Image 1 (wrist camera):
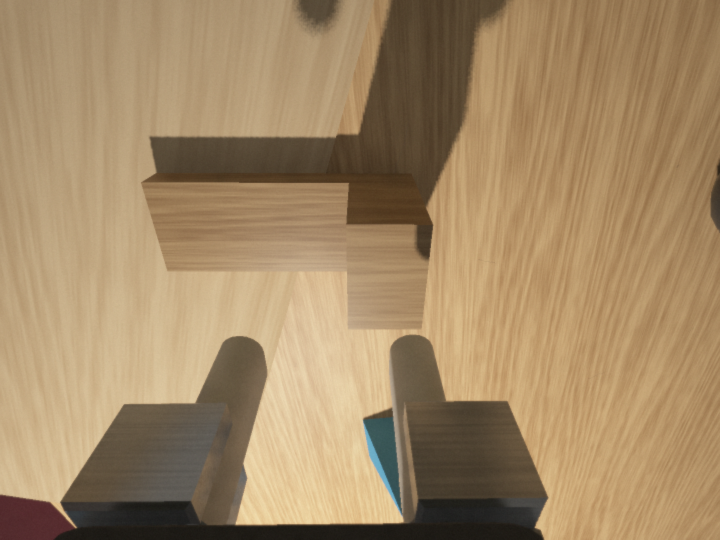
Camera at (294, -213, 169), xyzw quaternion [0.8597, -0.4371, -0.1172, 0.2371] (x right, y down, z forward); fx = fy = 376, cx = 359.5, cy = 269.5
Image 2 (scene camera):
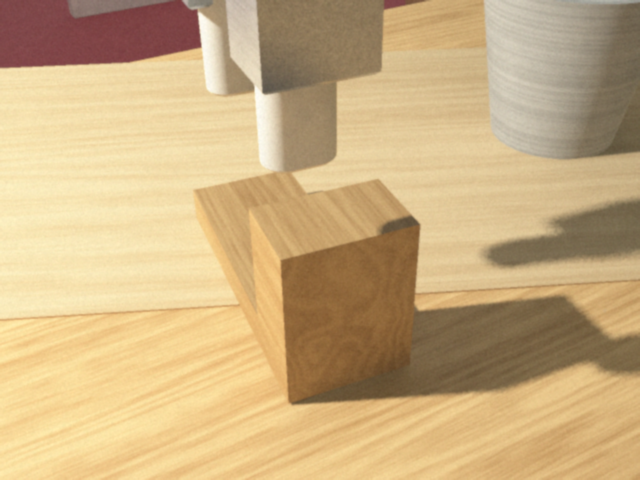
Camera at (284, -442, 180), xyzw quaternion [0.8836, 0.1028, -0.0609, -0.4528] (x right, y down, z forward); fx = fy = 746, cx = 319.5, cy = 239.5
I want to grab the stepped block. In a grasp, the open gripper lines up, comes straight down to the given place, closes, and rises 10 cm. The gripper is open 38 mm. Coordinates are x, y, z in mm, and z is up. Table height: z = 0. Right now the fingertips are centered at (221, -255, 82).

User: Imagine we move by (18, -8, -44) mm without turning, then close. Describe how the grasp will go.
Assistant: It's held firmly, and lifts cleanly.

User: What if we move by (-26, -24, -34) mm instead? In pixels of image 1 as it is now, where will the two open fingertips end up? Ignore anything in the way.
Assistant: (302, 361) and (389, 360)
